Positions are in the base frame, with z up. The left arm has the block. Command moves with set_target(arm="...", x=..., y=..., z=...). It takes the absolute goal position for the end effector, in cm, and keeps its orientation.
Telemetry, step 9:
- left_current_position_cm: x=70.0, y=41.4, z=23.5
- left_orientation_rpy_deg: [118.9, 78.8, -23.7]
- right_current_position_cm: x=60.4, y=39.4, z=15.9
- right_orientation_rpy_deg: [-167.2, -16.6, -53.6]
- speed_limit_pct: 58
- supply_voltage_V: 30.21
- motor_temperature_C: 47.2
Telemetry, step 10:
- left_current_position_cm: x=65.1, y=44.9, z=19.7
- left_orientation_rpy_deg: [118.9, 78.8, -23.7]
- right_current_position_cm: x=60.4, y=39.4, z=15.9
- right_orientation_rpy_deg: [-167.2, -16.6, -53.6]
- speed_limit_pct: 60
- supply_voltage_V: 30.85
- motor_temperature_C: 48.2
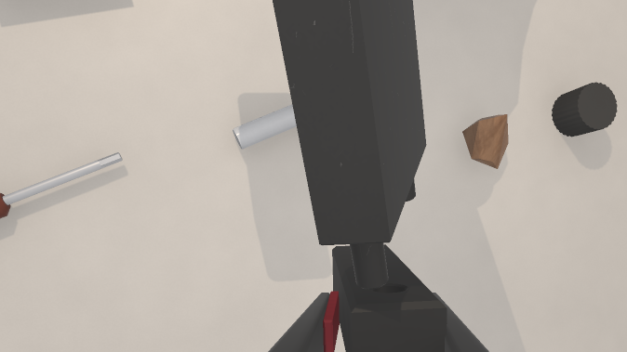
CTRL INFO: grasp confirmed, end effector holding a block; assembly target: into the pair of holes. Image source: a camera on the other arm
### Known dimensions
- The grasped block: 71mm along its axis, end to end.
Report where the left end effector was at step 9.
x=70.0, y=41.4, z=23.5

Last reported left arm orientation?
[118.9, 78.8, -23.7]
